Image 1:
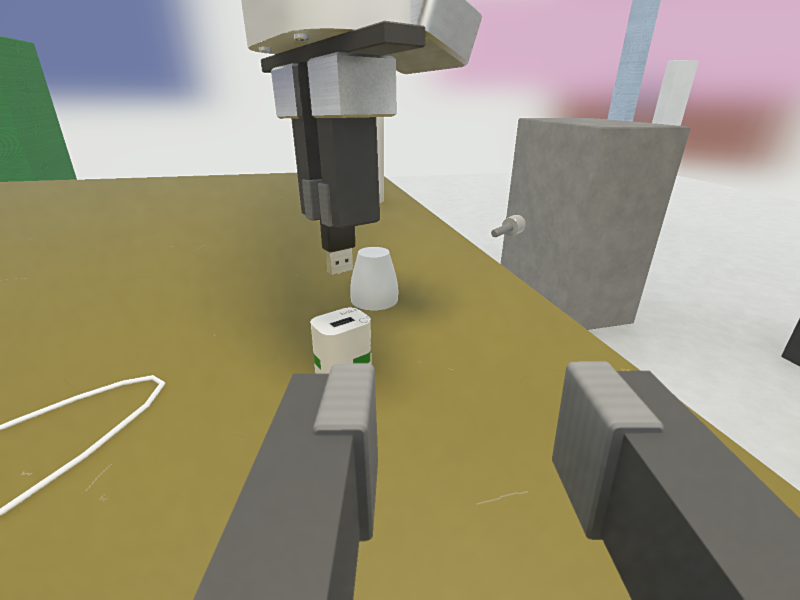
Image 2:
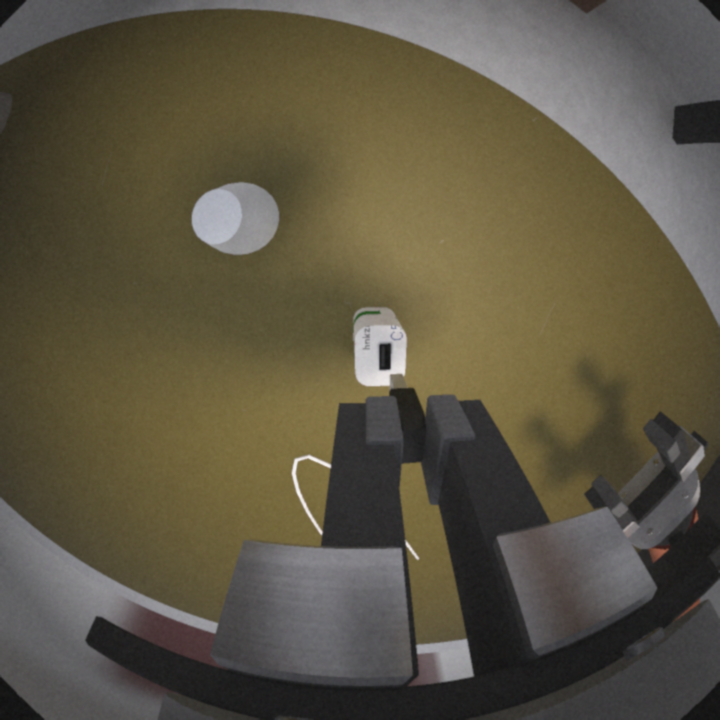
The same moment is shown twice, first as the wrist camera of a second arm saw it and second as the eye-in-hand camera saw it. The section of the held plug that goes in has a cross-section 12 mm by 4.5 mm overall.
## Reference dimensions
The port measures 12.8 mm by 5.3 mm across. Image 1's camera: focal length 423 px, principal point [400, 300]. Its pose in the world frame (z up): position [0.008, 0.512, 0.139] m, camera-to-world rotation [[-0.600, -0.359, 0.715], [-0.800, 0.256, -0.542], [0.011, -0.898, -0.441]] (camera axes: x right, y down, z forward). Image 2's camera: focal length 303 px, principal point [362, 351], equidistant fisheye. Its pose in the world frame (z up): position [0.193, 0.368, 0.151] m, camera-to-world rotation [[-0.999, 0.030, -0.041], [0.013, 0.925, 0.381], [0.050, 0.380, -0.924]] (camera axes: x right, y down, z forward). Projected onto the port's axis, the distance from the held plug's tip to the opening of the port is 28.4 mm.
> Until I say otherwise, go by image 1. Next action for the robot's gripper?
It's lined up and straight, so push it straight in.
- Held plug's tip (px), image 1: [340, 271]
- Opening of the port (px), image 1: [342, 322]
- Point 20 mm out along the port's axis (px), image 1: [340, 286]
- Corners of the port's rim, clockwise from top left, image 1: [329, 323], [350, 316], [355, 320], [334, 327]
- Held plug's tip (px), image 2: [395, 388]
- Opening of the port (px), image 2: [385, 357]
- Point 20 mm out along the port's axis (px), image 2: [391, 378]
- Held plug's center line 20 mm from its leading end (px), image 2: [405, 421]
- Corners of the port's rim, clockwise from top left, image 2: [379, 343], [391, 343], [390, 370], [378, 370]
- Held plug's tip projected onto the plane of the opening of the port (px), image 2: [385, 356]
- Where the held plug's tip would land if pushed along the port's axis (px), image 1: [343, 322]

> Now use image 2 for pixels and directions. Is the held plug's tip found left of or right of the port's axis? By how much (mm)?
0 mm
